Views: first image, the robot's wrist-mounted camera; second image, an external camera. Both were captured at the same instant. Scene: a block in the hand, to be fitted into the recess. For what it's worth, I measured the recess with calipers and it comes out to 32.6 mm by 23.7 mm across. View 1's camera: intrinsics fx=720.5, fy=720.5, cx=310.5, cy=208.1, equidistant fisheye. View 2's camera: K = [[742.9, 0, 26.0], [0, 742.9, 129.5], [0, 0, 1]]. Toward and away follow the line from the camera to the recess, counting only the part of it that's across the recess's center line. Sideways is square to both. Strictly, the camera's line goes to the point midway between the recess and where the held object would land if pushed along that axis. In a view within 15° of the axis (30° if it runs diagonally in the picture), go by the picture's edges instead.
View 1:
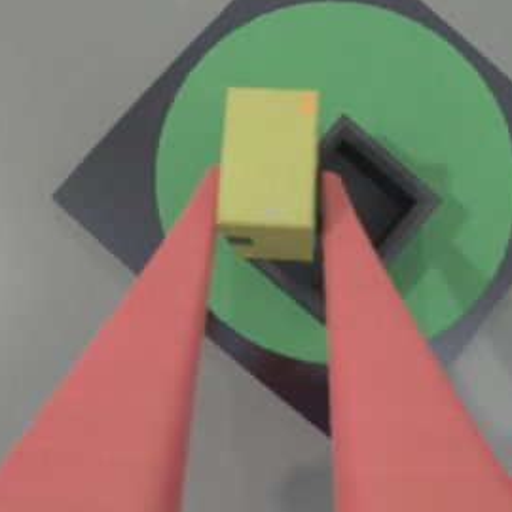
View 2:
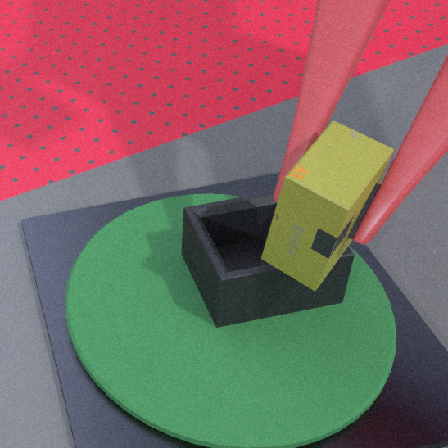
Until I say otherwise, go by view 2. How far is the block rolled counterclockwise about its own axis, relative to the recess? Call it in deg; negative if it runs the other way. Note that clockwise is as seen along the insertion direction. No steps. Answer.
37

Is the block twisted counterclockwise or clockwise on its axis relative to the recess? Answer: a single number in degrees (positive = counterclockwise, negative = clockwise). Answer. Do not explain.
37

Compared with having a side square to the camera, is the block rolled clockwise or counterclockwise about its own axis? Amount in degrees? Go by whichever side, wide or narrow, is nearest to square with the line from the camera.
13 deg clockwise

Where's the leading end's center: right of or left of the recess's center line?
Right

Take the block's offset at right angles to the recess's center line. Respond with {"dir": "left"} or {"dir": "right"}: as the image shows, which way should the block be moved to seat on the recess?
{"dir": "left"}

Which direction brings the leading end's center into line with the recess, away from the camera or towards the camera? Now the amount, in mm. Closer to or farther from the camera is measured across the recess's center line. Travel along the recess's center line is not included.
8 mm away

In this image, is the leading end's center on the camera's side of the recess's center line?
Yes

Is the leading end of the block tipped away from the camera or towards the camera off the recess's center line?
Away

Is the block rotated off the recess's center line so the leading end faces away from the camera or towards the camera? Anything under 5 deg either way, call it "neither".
Away
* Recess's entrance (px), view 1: (340, 219)
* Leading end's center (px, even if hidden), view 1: (278, 203)
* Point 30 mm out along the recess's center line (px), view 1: (365, 205)
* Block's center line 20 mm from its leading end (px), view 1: (273, 180)
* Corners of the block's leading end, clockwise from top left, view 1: (247, 150), (315, 153), (310, 258), (240, 255)
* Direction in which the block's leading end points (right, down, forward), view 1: [0.00, 0.22, 0.97]
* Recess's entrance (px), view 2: (265, 229)
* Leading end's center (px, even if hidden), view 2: (309, 246)
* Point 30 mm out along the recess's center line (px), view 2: (276, 153)
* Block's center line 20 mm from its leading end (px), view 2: (324, 204)
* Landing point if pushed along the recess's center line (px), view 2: (307, 255)
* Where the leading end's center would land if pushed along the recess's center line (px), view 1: (277, 205)

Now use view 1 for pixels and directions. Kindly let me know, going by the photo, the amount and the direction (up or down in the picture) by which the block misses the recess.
Up, 3 mm

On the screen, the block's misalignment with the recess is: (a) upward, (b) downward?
(a) upward
